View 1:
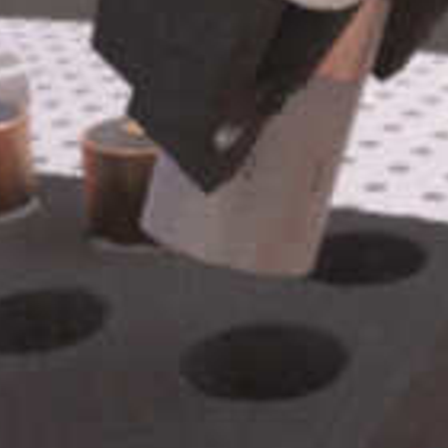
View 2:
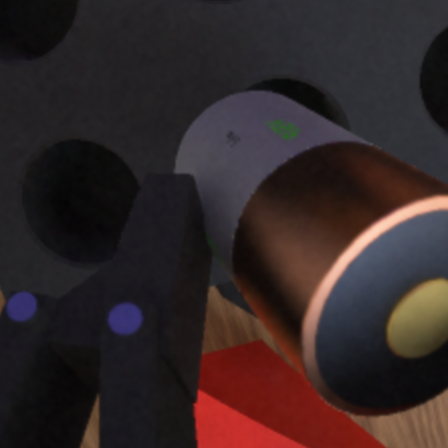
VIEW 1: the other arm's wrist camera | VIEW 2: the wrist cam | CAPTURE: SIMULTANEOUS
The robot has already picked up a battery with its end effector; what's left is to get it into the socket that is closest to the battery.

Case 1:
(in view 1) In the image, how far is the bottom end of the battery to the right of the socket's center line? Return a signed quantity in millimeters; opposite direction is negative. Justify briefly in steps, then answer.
Tip at [226, 245], socket at [261, 357]
Gap along the axis ≈ 27.3 mm
Pushed straight in, it lands at [233, 373]
Its miss has a component of 29.4 px to the left
Scale that way ≈ 5.03 px/mm
Offset = 29.4 / 5.03 = 5.8 mm
So: -5.8
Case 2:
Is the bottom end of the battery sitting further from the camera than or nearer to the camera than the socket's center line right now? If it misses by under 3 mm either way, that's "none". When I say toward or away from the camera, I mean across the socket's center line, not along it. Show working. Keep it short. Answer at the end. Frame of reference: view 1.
Tip at [226, 245], socket at [261, 357]
Gap along the axis ≈ 27.3 mm
Pushed straight in, it lands at [233, 373]
Its miss has a component of 14.3 px nearer to the camera
Scale that way ≈ 2.4 px/mm
Offset = 14.3 / 2.4 = 6.0 mm
So: Nearer
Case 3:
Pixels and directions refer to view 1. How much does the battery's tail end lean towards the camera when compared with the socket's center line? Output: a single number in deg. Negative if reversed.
-9
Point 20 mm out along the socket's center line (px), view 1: [258, 266]
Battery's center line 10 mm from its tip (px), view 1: [240, 194]
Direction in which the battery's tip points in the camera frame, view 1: [-0.27, 0.91, 0.32]
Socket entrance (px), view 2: [282, 144]
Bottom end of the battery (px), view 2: [251, 167]
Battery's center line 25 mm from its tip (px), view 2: [301, 213]
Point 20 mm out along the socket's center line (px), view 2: [288, 161]
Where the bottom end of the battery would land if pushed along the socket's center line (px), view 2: [249, 144]
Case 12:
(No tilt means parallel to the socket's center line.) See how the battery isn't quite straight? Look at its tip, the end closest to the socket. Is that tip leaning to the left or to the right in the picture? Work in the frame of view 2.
Left
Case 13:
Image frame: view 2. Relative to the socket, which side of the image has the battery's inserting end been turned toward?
Left
